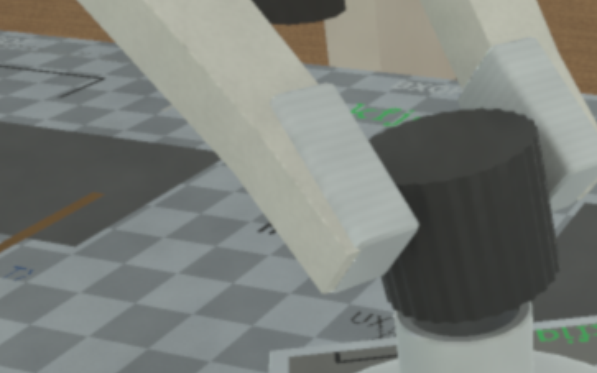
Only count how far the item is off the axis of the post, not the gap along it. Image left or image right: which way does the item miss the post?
Image right
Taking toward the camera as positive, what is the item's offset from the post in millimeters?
-1.4 mm
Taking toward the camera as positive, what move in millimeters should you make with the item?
1.4 mm
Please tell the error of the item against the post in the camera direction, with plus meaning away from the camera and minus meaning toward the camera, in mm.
+1.4 mm
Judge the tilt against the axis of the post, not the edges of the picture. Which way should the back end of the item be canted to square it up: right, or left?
It should be canted right.
